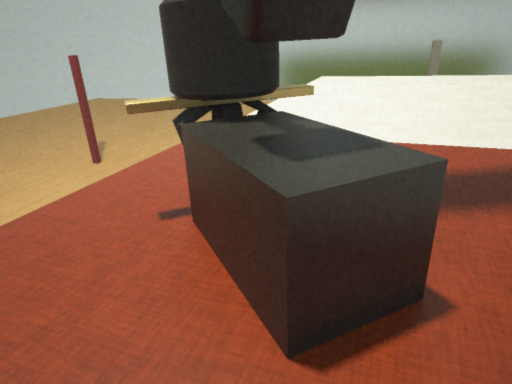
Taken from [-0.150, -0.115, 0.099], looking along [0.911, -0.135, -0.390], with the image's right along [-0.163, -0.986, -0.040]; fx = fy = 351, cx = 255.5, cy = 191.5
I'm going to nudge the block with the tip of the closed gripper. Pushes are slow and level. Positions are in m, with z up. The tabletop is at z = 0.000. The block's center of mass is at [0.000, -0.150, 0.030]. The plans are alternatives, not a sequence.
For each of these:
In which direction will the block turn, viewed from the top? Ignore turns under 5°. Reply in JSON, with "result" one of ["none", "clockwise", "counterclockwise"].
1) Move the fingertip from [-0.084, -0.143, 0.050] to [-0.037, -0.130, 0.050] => {"result": "clockwise"}
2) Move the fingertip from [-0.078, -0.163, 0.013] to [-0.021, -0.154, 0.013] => {"result": "none"}
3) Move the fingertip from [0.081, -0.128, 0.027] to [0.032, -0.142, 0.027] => {"result": "none"}
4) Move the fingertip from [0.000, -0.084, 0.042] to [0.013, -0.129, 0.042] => {"result": "clockwise"}
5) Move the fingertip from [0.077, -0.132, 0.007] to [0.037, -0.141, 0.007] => {"result": "none"}
